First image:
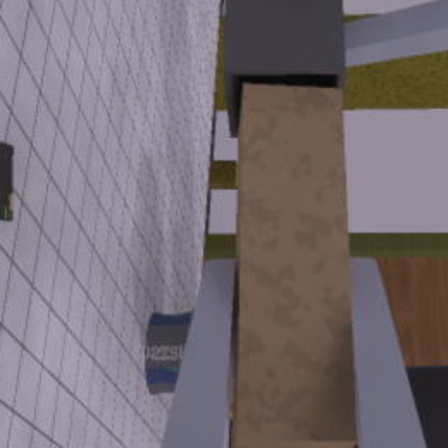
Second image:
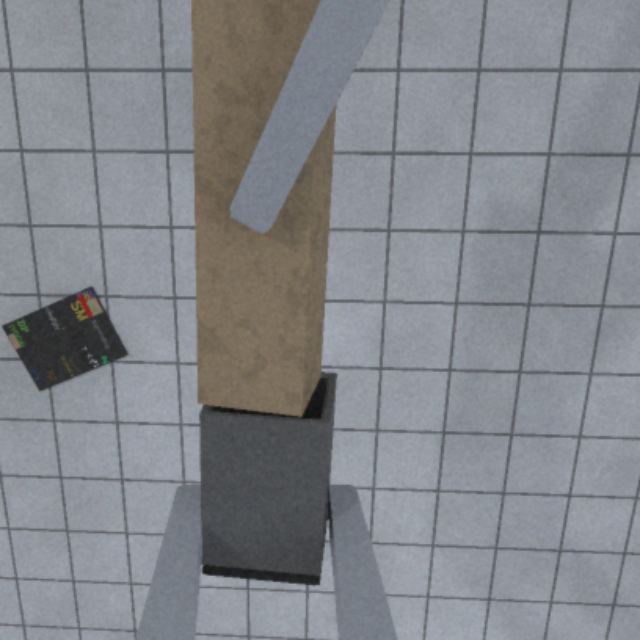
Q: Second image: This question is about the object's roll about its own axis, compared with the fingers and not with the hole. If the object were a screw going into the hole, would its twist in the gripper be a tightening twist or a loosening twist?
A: It would be a tightening twist of 6 degrees.
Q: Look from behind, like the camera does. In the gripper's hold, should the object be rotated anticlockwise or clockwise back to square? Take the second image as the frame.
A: It should be rotated anticlockwise by 6 degrees.
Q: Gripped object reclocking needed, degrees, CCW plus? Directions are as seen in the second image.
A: +6°
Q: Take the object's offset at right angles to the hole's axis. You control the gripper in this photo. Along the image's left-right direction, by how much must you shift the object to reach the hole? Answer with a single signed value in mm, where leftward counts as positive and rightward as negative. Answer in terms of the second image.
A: -2.1 mm
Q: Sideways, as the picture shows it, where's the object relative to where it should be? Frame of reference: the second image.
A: Too far left
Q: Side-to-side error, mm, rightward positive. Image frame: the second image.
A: -2.1 mm
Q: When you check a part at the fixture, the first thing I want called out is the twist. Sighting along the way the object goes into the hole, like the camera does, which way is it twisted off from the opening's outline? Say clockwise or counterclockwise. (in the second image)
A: clockwise
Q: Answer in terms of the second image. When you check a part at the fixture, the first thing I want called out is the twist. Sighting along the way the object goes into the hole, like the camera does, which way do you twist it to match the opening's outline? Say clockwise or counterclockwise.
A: counterclockwise
